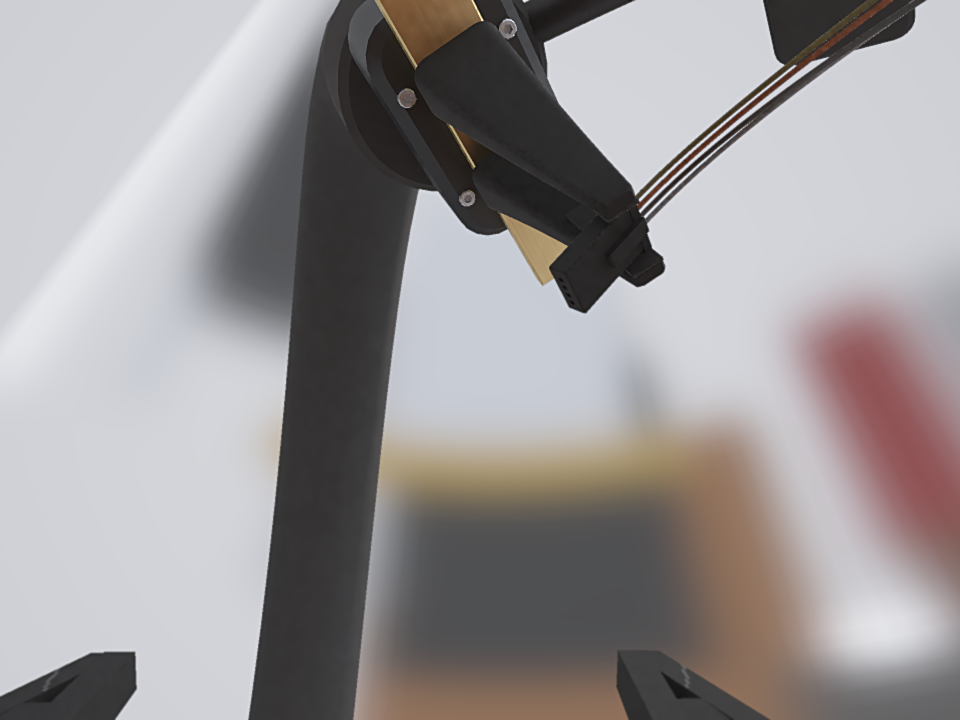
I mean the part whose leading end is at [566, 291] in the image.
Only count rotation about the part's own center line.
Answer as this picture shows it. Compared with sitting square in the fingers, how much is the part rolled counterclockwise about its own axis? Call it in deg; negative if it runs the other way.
-5
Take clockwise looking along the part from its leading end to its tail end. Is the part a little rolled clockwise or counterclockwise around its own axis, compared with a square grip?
Clockwise
